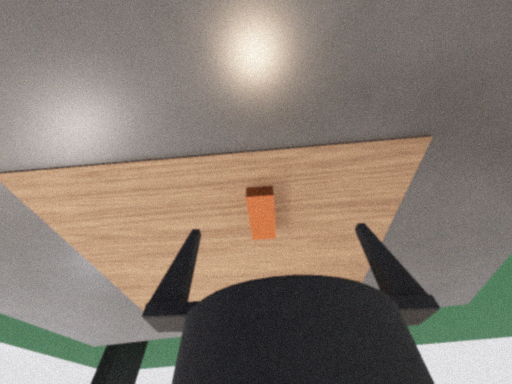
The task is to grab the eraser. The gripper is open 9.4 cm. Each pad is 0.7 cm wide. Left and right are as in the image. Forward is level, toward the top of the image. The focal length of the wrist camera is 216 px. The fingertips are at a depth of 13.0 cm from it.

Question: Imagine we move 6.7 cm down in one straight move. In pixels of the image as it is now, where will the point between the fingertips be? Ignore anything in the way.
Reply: (270, 166)

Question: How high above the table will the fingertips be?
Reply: -0.6 cm

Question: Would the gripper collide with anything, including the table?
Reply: Yes.

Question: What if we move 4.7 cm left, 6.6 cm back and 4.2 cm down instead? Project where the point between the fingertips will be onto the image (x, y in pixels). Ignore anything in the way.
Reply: (219, 239)

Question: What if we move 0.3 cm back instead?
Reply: (277, 231)

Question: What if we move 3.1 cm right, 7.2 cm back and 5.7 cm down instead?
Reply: (298, 230)

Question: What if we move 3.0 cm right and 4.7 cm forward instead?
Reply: (349, 163)
